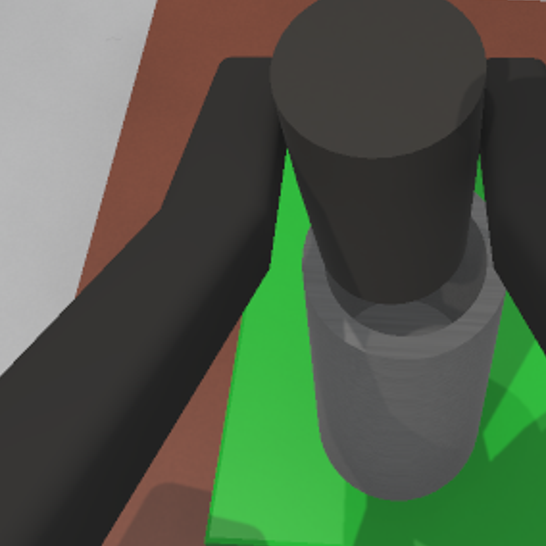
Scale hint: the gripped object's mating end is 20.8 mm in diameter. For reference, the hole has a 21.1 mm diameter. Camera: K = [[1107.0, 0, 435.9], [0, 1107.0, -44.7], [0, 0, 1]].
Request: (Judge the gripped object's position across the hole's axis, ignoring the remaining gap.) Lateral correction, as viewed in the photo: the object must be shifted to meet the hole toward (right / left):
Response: Right

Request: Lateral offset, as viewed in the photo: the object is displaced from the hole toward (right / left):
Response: Left

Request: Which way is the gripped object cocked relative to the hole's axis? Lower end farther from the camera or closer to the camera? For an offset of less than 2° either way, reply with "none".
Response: none
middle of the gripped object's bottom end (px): (393, 233)
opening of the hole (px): (406, 257)
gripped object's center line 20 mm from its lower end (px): (385, 147)
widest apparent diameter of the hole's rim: 163 px
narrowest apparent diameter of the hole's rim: 150 px
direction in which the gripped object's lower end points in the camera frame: [0.01, 0.67, 0.74]
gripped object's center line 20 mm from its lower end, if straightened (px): (395, 147)
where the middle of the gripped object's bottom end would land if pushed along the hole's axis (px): (392, 257)
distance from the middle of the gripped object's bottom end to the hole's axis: 1.8 mm
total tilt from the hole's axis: 3°
